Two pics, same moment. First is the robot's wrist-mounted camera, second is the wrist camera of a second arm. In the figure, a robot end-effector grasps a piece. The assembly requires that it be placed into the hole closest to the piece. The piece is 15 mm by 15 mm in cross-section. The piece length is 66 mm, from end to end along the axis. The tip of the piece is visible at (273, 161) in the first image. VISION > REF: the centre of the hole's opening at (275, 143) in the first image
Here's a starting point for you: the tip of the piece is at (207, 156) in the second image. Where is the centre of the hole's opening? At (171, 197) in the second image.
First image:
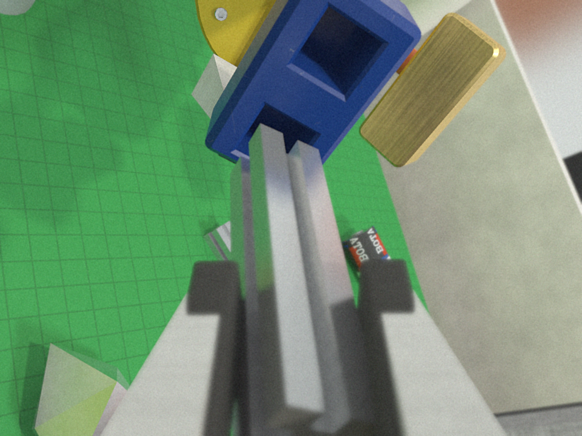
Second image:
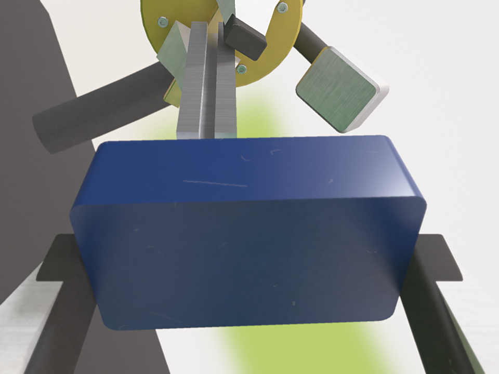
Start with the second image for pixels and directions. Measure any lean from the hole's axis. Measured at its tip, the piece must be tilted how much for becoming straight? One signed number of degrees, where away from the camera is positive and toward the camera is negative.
-6°
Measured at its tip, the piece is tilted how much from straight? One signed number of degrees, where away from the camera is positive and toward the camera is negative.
+6°
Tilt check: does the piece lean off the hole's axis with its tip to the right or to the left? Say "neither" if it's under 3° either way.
neither
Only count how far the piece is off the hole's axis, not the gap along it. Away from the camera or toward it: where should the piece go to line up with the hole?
Toward it
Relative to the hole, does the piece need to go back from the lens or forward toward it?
Forward toward the lens, 3 mm.
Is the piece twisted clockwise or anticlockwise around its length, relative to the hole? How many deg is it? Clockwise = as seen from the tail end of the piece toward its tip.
anticlockwise, 2°
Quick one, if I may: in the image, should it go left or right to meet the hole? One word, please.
left
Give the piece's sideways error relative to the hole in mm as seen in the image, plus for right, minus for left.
+7 mm
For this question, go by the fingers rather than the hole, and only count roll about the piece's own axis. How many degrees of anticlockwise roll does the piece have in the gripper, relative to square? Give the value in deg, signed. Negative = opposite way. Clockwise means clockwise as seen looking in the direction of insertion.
-31
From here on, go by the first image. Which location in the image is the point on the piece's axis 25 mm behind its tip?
(282, 235)
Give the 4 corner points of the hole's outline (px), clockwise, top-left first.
(264, 105), (316, 135), (285, 177), (235, 151)
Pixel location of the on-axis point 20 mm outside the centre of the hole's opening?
(273, 184)
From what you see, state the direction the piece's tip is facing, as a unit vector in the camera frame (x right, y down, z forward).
[-0.09, -0.65, 0.75]
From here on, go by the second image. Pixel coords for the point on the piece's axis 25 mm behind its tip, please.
(210, 103)
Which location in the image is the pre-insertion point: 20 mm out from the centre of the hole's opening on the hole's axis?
(179, 147)
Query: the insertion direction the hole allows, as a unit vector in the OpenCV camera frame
[0.04, 0.60, -0.80]
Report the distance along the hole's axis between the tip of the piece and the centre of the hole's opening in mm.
22 mm
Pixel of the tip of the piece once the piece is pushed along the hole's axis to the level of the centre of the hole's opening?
(204, 210)
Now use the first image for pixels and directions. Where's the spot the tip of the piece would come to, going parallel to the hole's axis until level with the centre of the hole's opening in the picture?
(275, 117)
